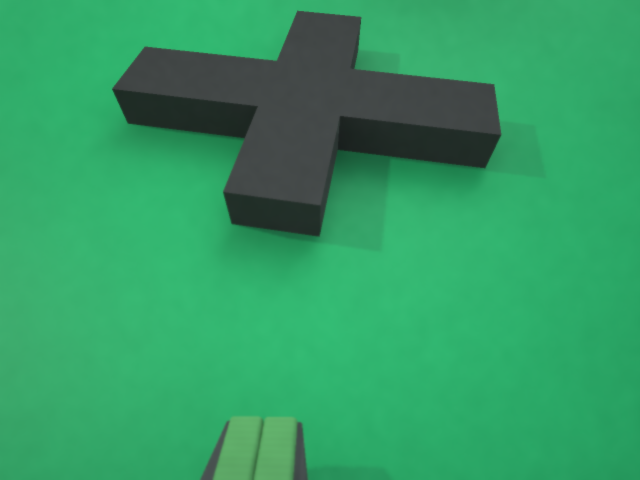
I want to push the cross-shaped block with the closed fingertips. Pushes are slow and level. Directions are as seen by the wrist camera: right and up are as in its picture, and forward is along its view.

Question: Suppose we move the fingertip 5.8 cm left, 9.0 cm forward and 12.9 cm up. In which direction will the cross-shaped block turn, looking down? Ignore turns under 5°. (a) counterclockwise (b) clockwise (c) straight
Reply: b

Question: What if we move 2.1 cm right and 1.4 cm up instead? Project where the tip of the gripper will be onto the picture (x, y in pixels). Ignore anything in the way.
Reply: (369, 381)

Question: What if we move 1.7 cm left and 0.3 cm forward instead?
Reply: (184, 442)

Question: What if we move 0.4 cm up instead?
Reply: (265, 428)

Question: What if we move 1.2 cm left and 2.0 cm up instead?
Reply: (207, 349)
